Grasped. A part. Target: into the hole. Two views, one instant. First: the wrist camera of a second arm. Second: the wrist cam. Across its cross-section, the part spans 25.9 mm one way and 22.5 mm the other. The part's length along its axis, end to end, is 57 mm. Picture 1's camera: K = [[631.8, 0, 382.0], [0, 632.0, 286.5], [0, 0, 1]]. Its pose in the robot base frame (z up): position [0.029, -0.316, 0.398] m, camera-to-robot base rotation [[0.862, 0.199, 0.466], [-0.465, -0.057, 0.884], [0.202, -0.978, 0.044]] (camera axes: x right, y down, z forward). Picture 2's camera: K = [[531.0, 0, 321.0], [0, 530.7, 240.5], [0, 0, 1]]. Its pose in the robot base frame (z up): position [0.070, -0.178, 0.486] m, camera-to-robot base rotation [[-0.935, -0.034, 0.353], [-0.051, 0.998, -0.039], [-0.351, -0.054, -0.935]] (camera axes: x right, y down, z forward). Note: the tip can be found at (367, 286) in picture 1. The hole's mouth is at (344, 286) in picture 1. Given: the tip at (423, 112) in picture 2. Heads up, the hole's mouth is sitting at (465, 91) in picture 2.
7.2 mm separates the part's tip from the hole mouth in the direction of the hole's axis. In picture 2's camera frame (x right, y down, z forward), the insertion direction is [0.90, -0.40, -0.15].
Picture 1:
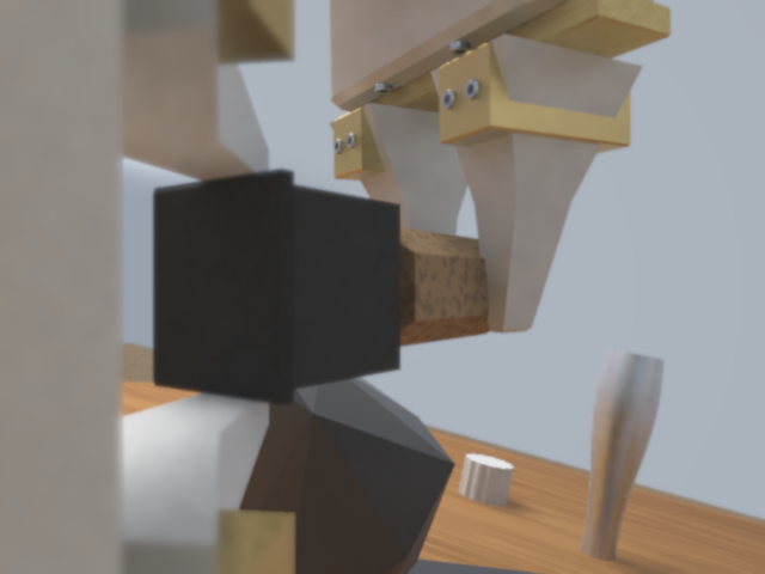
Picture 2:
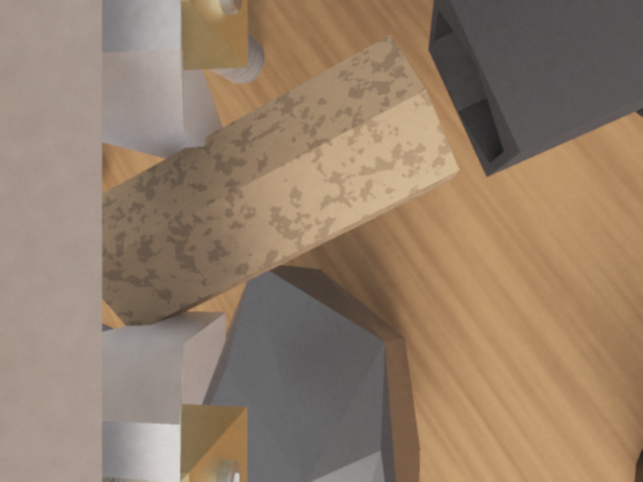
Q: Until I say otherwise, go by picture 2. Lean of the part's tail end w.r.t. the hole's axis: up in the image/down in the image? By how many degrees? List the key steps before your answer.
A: Tip at (423, 112)
50 mm back along its center line: (158, 250)
If it were straight, that would be at (153, 239)
The difference has a component of 12.4 px down in the image
At about 5.85 px/mm, that's 12.4 / 5.85 = 2.1 mm
Its tail end leans asin(2.1 / 50) = 2° that way, so its tip points up in the image
Final answer: Down, 2°
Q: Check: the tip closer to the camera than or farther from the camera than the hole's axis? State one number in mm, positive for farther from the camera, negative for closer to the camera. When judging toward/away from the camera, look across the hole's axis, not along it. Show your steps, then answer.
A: Picture 2: tip at (423, 112), hole at (465, 91)
Picture 1: tip at (367, 286), hole at (344, 286)
Let g be the gap along the axis, d the offset away from picture 2's camera, and s the offset downward in picture 2
s ≈ 0.0 mm
In picture 2 it looks 7.0 mm out along the axis: 0.98 g + 0.19 d = 7.0
In picture 1 it looks 0.0 mm across the axis (down is positive): 0.98 d + 0.19 s = 0.0
Solving: g = 7.1 mm, d = 0.0 mm
Final answer: 0.0
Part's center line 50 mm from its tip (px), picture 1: (474, 286)
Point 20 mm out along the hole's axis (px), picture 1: (403, 286)
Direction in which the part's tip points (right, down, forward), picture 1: [-0.55, 0.00, -0.83]
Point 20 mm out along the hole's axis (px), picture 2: (349, 146)
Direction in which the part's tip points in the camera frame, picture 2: [0.89, -0.44, -0.15]
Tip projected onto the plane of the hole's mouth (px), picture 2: (465, 91)
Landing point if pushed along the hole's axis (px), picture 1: (344, 286)
